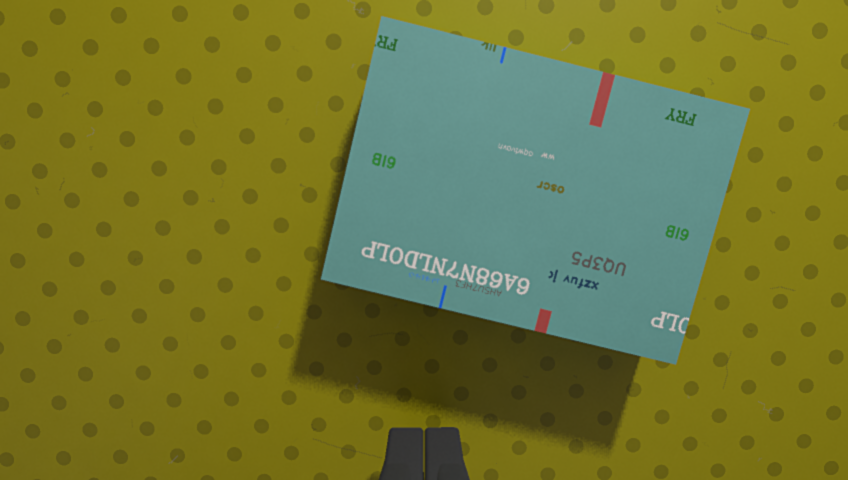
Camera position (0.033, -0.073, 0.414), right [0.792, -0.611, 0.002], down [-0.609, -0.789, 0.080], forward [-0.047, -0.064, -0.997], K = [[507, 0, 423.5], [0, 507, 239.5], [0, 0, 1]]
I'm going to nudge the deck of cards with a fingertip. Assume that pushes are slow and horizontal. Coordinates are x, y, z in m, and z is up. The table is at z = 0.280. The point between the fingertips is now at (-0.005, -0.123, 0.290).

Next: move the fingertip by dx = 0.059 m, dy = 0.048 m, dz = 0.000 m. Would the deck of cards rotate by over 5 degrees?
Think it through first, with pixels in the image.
The push goes from (424, 449) to (494, 153).
In the image, it goes mostly up.
The center of mass is at (525, 195).
The push's line passes left of the center of mass.
Pushing up, left of the center of mass, turns it clockwise.
Answer: Yes

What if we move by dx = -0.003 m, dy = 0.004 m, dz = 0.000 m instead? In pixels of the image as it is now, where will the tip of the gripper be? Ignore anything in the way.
(403, 444)
